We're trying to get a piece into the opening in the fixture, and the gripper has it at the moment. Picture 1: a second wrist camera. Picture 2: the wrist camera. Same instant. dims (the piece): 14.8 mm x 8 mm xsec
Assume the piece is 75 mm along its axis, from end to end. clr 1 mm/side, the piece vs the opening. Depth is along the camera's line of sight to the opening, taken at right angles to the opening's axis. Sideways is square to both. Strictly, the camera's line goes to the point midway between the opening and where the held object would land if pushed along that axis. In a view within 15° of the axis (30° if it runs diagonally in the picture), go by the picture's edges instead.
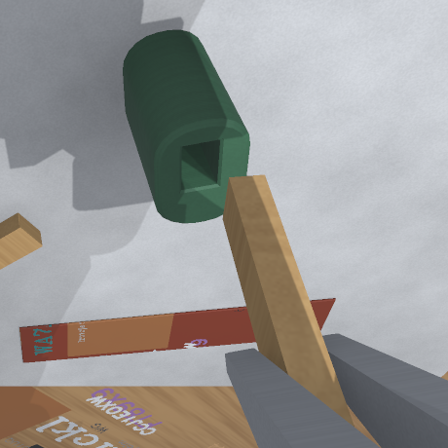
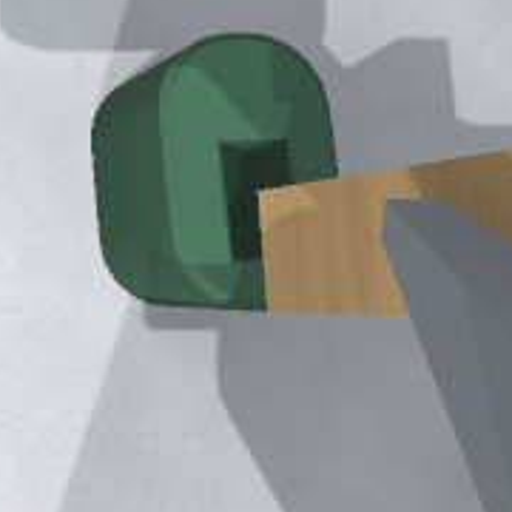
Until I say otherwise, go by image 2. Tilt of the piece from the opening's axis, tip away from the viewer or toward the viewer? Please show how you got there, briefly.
If it were straight, the piece would be seen about 21° from end-on
It's seen about 26° from end-on
Its tail end leans 26 - 21 = 5° away from the viewer, so its tip points toward the viewer
=> toward
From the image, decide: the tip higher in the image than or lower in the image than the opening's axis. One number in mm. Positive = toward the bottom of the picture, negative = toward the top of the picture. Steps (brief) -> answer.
Tip at [291, 250], opening at [262, 198]
Gap along the axis ≈ 19.9 mm
Pushed straight in, it lands at [239, 254]
Its miss has a component of 52.9 px toward the bottom of the picture
Scale that way ≈ 7.32 px/mm
Offset = 52.9 / 7.32 = 7.2 mm
=> +7.2
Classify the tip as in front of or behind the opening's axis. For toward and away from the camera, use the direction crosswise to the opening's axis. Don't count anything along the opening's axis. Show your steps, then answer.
Image 2: tip at [291, 250], opening at [262, 198]
Image 1: tip at [242, 196], opening at [200, 167]
Let g be the gap along the axis, d the offset away from image 2's camera, and s the offset downward in image 2
s ≈ 7.2 mm
In image 2 it looks 2.0 mm out along the axis: 0.35 g + 0.94 d - 0.05 s = 2.0
In image 1 it looks 10.3 mm out along the axis: 0.73 g - 0.15 d - 0.67 s = 10.3
Solving: g = 19.7 mm, d = -4.8 mm
=> in front
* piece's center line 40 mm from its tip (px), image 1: [287, 340]
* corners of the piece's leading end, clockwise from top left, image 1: [228, 176], [264, 173], [255, 216], [222, 218]
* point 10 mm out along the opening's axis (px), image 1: [211, 193]
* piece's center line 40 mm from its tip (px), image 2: [479, 238]
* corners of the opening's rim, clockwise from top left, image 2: [221, 140], [288, 137], [303, 257], [234, 260]
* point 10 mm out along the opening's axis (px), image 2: [287, 193]
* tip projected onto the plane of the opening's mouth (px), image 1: [218, 143]
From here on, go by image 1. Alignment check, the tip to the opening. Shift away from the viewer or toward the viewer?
away
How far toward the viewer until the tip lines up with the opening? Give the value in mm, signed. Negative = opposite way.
-5.9
